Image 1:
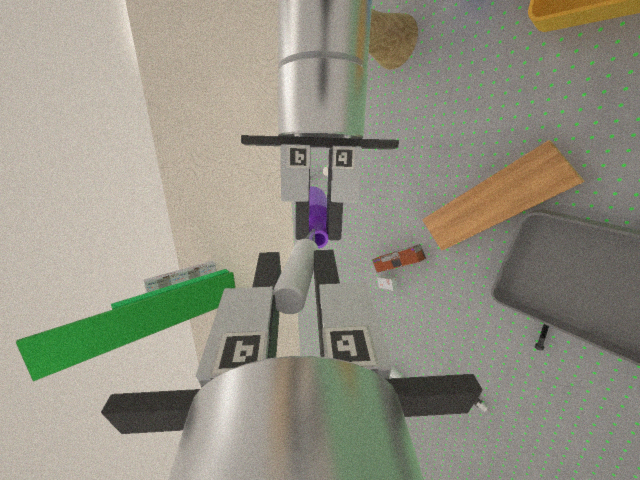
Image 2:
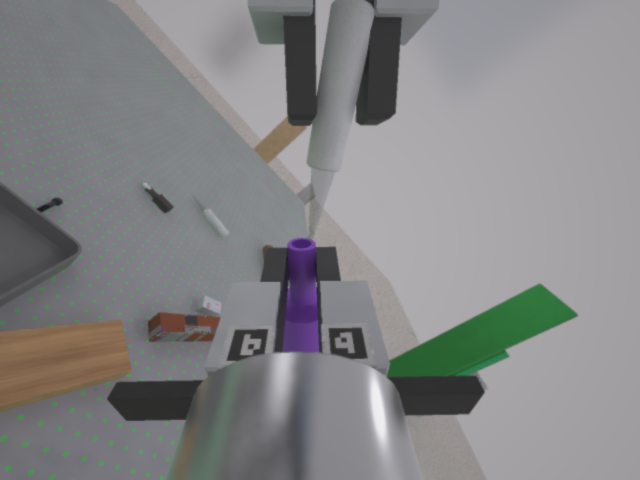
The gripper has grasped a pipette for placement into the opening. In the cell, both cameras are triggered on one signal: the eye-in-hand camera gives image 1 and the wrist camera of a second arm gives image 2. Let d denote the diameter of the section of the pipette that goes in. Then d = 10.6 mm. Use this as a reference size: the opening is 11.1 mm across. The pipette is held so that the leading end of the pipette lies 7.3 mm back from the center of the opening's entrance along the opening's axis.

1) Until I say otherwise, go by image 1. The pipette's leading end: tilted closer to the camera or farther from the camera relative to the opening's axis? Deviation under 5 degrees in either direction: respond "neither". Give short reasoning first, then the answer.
Leading end at x=313, y=230
50 mm back along its center line: x=302, y=259
If it were straight, that would be at x=317, y=260
The difference has a component of 2.2 px closer to the camera
At about 1.53 px/mm, that's 2.2 / 1.53 = 1.4 mm
Its back end leans asin(1.4 / 50) = 2° that way, so its leading end points farther from the camera
Answer: neither
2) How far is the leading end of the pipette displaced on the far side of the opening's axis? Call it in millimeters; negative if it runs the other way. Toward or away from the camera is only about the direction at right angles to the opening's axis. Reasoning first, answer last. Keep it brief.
Image 1: leading end at x=313, y=230, opening at x=318, y=239
Image 2: leading end at x=310, y=240, opening at x=301, y=243
Let g be the gap along the axis, d the offset away from image 1's camera, and s the offset to the right in image 1
s ≈ -2.7 mm
In image 1 it looks -7.8 mm out along the axis: 0.39 g + 0.92 d + 0.01 s = -7.8
In image 2 it looks 1.5 mm out along the axis: 0.89 g + 0.45 d - 0.06 s = 1.5
Solving: g = 7.4 mm, d = -11.6 mm
Answer: -11.6
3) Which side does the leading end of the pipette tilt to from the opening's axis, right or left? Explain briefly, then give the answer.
Leading end at x=313, y=230
50 mm back along its center line: x=302, y=259
If it were straight, that would be at x=317, y=260
The difference has a component of 14.9 px left
At about 1.71 px/mm, that's 14.9 / 1.71 = 8.7 mm
Its back end leans asin(8.7 / 50) = 10° that way, so its leading end points right
Answer: Right
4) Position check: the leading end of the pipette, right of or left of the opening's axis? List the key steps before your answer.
Leading end at x=313, y=230, opening at x=318, y=239
Gap along the axis ≈ 7.3 mm
Pushed straight in, it lands at x=313, y=226
Its miss has a component of 3.4 px left
Scale that way ≈ 1.26 px/mm
Offset = 3.4 / 1.26 = 2.7 mm
Answer: Left
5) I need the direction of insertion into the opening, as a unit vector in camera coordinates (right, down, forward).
[-0.04, -0.39, 0.92]
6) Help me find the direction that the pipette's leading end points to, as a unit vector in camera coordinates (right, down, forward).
[0.13, -0.39, 0.91]
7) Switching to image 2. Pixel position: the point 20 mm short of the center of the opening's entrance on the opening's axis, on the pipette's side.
x=300, y=208
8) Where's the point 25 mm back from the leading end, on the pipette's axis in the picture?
x=319, y=191
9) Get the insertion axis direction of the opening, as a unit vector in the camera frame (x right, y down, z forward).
[0.01, 0.90, 0.44]
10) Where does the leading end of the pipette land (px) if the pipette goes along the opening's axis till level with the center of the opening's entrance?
x=310, y=253
